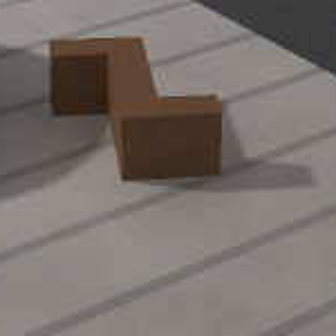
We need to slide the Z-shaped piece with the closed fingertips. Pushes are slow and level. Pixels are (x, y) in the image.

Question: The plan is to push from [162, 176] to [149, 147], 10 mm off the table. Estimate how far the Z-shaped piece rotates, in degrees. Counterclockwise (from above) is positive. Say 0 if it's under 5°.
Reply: 0
